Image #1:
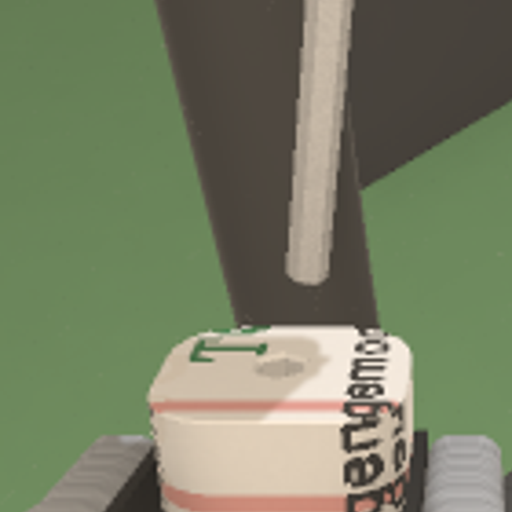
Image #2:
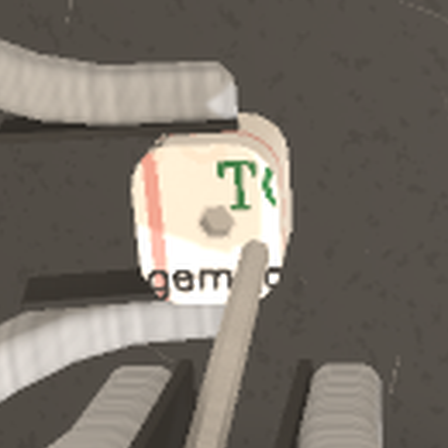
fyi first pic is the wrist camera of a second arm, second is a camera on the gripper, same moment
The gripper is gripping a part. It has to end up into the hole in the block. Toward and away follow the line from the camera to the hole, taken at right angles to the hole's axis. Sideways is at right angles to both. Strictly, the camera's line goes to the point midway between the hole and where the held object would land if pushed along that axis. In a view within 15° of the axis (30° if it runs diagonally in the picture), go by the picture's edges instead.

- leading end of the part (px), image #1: (306, 277)
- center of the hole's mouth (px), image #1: (280, 365)
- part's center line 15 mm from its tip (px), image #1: (319, 122)
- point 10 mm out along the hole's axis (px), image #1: (271, 263)
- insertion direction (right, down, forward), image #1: [0.00, 0.87, 0.49]
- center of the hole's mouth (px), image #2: (216, 223)
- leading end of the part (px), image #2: (256, 250)
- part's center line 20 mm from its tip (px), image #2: (237, 322)
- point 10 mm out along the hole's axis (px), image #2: (206, 244)
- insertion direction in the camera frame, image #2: [-0.04, -0.40, 0.92]
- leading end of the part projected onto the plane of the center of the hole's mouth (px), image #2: (260, 237)
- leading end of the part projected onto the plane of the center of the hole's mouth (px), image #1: (311, 338)
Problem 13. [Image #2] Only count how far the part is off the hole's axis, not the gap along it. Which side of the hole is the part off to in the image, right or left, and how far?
Right, 6.4 mm
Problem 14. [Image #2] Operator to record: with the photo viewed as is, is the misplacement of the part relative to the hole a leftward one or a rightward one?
Rightward
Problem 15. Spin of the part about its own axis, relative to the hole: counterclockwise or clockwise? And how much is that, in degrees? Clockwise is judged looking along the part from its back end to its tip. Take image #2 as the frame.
Can't tell exactly from this view: probably between 44.0° clockwise and 15.0° clockwise. A closer look or another angle would help.
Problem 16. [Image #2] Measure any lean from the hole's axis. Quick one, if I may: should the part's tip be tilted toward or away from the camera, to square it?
Away
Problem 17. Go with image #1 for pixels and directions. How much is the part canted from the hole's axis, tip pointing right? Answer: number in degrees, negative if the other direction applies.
-7.9
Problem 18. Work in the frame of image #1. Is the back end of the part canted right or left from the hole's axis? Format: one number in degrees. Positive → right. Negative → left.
7.9
